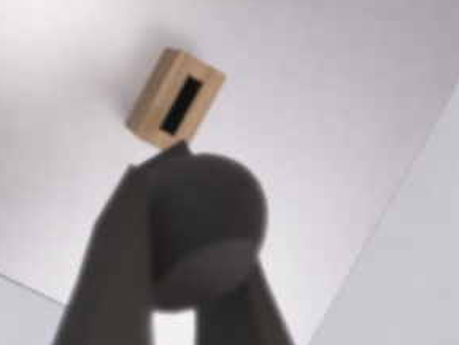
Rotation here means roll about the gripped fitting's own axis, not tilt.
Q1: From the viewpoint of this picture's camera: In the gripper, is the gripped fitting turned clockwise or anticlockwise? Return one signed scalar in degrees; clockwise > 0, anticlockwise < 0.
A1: 31
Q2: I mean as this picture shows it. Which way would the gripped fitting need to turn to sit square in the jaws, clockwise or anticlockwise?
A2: Anticlockwise
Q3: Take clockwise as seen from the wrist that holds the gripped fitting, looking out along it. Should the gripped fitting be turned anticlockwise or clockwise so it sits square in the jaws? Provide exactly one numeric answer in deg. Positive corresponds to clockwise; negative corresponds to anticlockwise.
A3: -31
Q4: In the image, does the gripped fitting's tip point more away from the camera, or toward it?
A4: Away
